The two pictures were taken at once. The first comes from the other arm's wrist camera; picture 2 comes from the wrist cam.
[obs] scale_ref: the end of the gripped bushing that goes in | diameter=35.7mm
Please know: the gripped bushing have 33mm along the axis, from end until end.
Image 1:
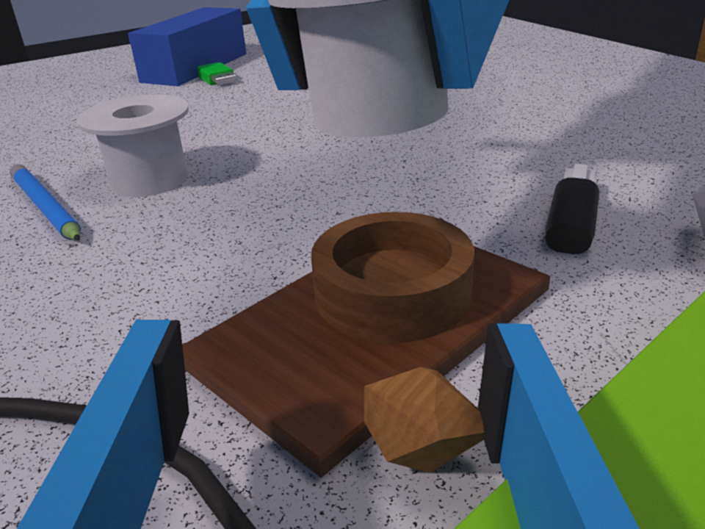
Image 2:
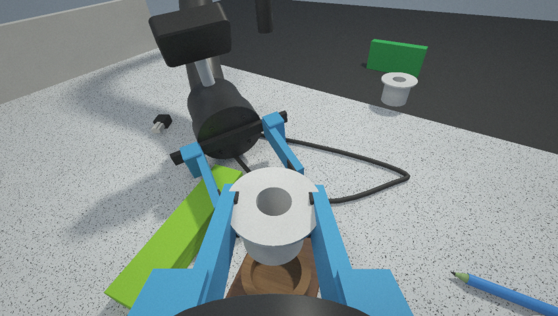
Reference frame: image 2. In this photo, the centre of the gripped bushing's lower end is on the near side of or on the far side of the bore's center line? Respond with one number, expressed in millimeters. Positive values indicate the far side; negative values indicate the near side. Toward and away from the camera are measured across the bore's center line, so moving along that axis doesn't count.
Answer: 1.5
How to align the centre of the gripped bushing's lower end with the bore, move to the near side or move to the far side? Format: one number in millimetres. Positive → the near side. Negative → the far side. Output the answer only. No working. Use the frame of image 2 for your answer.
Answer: 1.5
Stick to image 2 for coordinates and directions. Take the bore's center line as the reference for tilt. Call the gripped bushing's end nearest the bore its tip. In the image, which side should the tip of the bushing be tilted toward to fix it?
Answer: Right
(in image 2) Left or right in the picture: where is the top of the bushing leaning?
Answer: Right
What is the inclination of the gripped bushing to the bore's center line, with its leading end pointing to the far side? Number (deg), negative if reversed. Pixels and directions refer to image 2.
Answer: 1
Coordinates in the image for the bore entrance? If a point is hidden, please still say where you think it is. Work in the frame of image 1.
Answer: (391, 249)
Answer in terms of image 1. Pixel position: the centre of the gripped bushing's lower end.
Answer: (380, 114)
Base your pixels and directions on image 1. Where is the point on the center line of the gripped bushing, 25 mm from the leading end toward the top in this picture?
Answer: (370, 15)
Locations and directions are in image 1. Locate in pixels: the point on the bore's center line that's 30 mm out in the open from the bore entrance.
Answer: (389, 156)
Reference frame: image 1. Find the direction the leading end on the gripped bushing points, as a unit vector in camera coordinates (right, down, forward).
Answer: [0.13, 0.86, 0.49]
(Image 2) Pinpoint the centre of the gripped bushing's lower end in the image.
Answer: (273, 235)
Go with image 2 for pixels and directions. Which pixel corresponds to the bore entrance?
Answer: (275, 270)
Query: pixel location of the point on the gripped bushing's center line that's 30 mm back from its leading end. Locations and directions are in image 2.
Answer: (273, 205)
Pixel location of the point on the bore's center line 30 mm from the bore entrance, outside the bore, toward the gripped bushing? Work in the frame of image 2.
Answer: (272, 249)
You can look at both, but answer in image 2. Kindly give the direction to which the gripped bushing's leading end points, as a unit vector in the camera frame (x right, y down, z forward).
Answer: [-0.03, 0.73, 0.69]
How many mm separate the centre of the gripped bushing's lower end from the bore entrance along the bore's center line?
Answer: 42.7 mm
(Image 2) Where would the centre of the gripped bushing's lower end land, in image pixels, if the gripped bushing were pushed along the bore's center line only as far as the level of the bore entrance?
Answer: (278, 267)
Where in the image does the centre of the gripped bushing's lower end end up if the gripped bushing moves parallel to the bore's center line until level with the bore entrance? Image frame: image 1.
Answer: (385, 251)
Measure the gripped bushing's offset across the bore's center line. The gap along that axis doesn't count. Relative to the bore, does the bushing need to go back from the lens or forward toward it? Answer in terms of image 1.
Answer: Back from the lens, 1.1 mm.
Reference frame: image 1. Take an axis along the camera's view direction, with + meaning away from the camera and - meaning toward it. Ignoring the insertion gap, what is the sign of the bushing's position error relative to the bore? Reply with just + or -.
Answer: -
